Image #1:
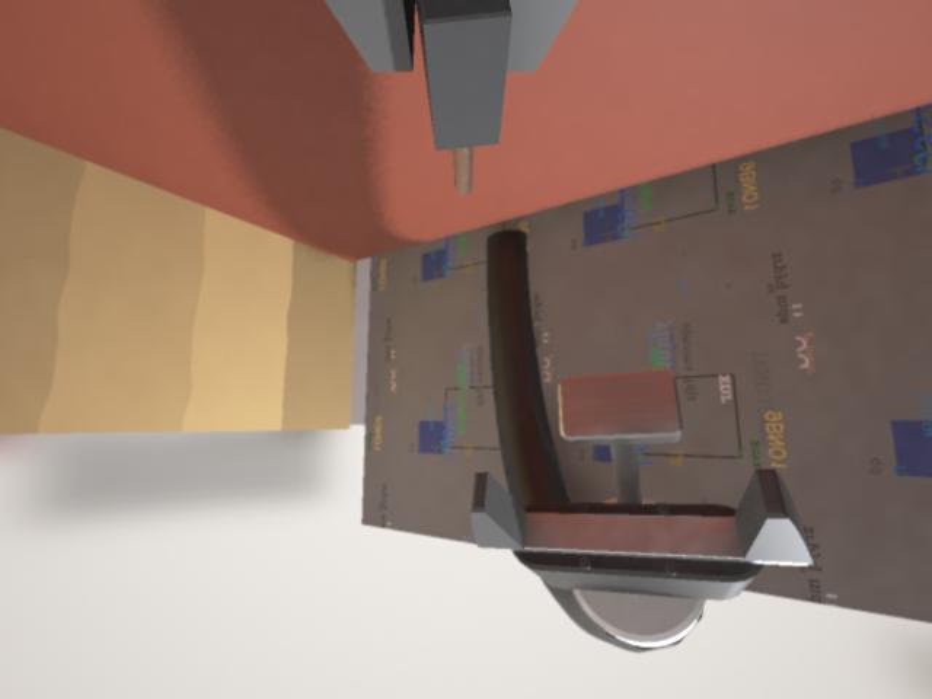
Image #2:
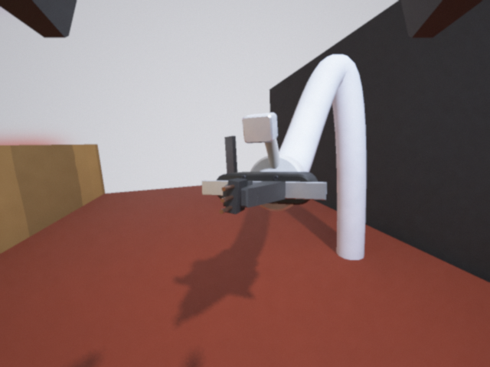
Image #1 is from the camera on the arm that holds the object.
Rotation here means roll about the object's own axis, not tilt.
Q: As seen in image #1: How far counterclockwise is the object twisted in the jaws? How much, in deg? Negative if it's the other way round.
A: +7
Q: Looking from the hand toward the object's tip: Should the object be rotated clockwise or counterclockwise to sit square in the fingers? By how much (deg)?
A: Clockwise, 7 deg
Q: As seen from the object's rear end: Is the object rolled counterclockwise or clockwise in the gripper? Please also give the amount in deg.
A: Counterclockwise, 7 deg
